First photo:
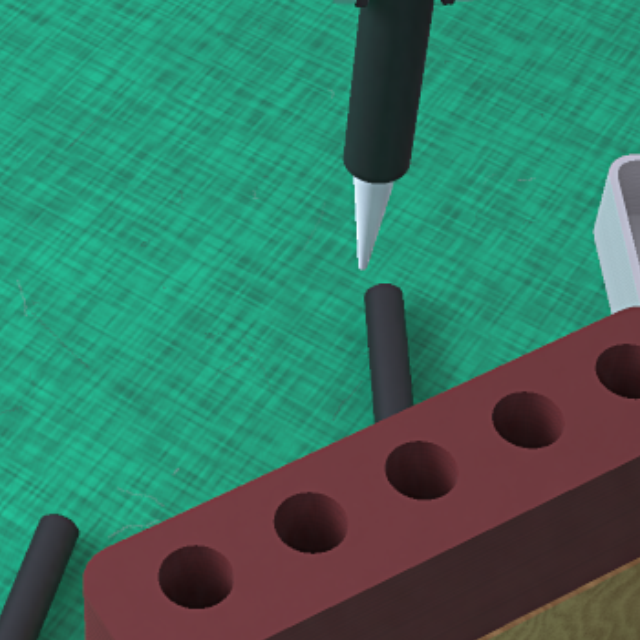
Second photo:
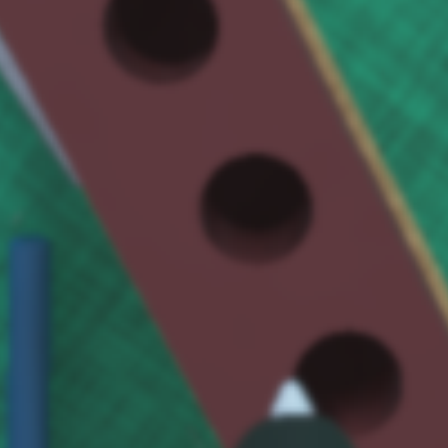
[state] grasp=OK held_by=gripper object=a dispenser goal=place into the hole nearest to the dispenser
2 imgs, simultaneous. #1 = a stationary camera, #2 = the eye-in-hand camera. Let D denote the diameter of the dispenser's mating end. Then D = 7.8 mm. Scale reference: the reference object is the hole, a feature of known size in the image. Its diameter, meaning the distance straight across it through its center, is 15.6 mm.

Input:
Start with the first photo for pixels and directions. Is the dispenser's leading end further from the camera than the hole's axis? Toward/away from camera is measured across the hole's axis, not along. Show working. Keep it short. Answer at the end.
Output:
Tip at (362, 266), hole at (311, 522)
Gap along the axis ≈ 75.2 mm
Pushed straight in, it lands at (331, 507)
Its miss has a component of 17.6 px further from the camera
Scale that way ≈ 3.9 px/mm
Offset = 17.6 / 3.9 = 4.5 mm
=> yes
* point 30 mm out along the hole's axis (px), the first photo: (321, 435)
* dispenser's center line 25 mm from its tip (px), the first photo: (375, 168)
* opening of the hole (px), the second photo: (256, 209)
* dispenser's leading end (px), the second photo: (290, 390)
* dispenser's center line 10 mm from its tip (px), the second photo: (292, 419)
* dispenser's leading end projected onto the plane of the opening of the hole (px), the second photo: (283, 242)
